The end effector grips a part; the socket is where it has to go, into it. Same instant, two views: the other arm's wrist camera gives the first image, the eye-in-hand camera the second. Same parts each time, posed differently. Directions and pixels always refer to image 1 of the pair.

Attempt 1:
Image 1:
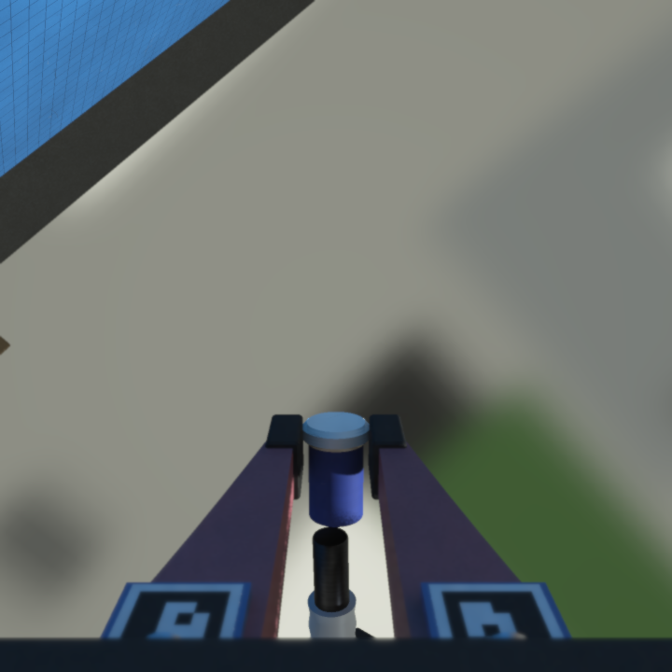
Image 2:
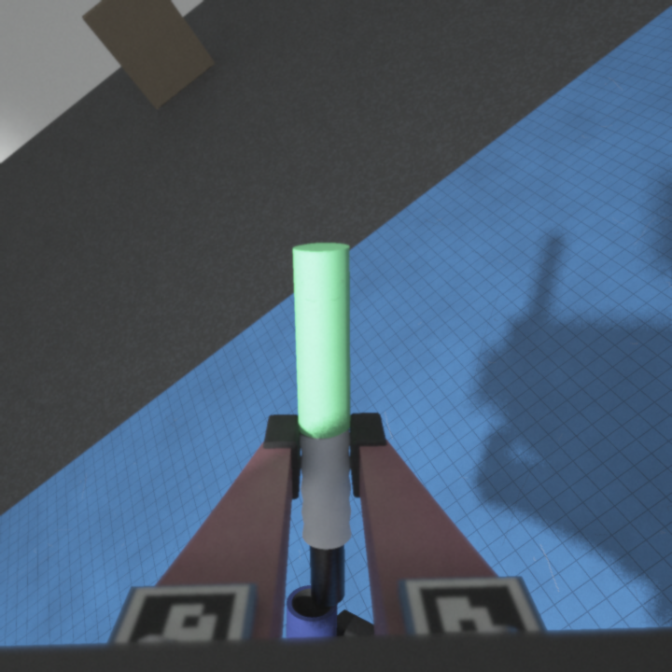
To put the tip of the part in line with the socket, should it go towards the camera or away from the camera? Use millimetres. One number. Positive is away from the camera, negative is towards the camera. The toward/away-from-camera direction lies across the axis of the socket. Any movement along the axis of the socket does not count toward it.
4.1
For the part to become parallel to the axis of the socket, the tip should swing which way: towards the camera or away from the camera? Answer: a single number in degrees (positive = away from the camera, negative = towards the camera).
2.4
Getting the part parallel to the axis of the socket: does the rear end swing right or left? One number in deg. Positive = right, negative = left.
-1.2
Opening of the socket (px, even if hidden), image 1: (336, 513)
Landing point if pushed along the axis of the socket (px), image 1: (330, 521)

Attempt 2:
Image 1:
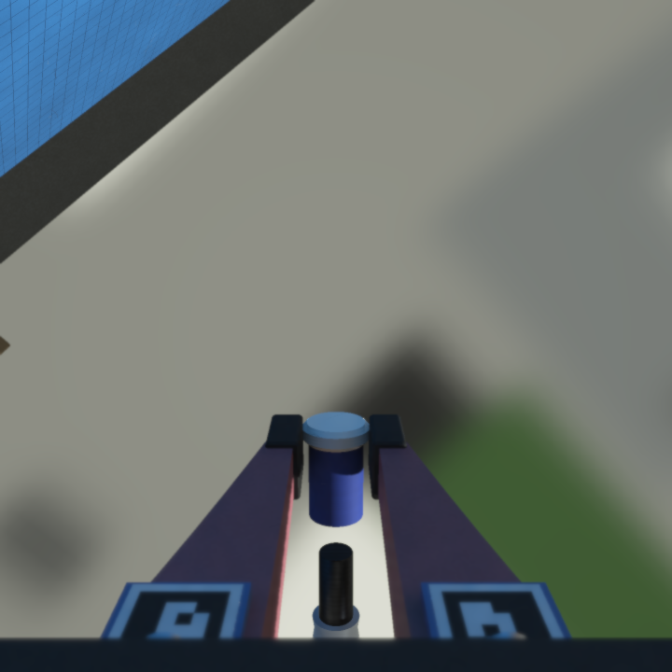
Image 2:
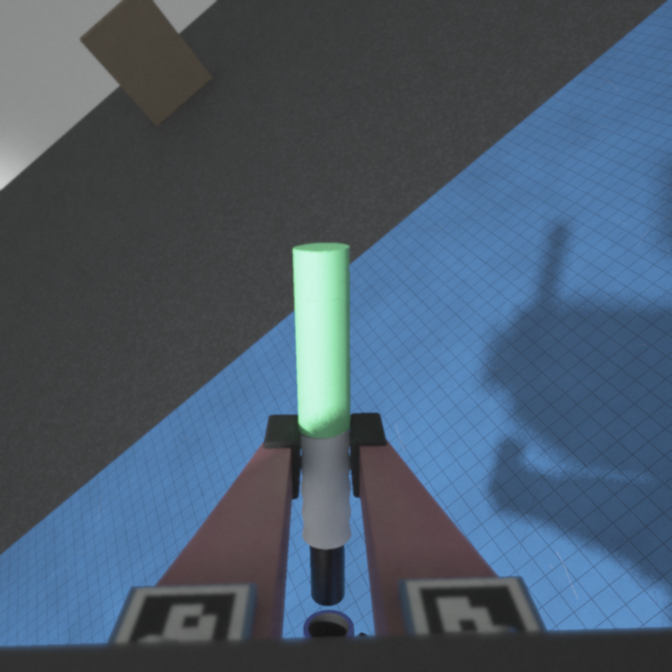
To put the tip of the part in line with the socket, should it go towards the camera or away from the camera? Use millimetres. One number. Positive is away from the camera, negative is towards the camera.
0.0
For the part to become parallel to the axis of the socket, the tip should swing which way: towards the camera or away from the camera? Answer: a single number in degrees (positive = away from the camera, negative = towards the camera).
0.0
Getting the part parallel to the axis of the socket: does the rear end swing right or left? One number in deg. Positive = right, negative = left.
0.0
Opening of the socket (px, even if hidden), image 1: (336, 513)
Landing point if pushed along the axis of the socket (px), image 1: (336, 513)
